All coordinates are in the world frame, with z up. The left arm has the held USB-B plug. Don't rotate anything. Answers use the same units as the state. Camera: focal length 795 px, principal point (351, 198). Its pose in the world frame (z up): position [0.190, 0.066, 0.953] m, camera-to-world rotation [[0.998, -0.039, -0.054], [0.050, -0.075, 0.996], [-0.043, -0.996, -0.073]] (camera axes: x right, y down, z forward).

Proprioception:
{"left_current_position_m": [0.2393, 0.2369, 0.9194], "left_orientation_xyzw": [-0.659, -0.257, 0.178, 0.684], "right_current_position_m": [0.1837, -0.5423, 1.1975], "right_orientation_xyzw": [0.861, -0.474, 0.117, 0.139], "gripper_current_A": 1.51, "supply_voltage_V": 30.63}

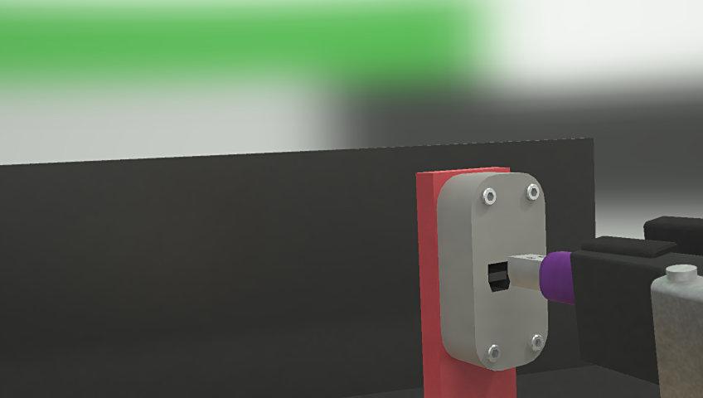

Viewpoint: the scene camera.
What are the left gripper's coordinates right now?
[0.2393, 0.2369, 0.9194]

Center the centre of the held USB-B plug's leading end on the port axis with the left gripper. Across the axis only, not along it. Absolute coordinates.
[0.2431, 0.2397, 0.9156]

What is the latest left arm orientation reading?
[-0.659, -0.257, 0.178, 0.684]
